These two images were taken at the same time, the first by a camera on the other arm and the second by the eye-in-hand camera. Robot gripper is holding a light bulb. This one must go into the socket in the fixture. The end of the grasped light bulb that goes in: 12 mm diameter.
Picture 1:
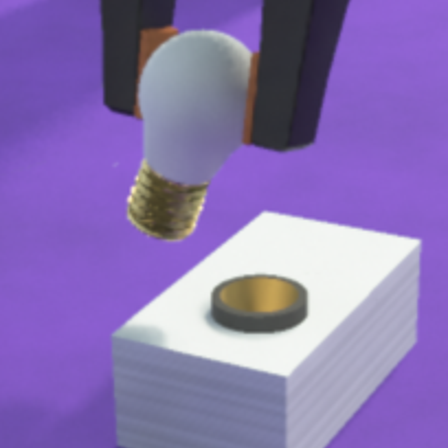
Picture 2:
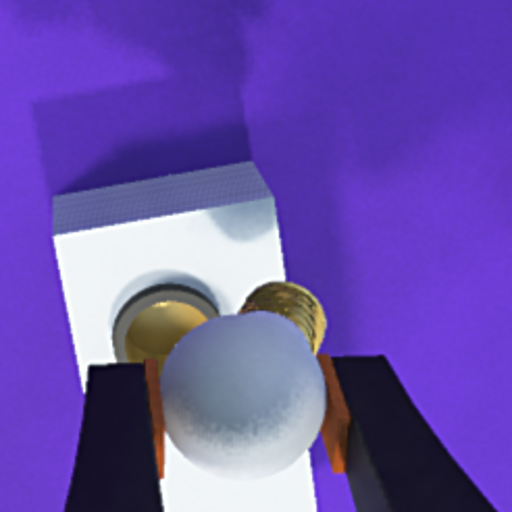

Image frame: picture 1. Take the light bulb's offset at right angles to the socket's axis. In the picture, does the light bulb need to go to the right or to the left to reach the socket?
It needs to go to the right.
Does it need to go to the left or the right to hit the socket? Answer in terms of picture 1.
right
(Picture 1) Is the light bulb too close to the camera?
No.
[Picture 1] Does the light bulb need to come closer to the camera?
Yes.
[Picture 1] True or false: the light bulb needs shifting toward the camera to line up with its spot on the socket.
True
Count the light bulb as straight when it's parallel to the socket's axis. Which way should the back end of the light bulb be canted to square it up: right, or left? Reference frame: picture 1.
It should be canted left.
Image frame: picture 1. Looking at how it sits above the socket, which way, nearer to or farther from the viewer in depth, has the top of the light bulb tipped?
Toward the viewer
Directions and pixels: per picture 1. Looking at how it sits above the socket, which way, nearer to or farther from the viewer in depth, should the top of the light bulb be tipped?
Away from the viewer
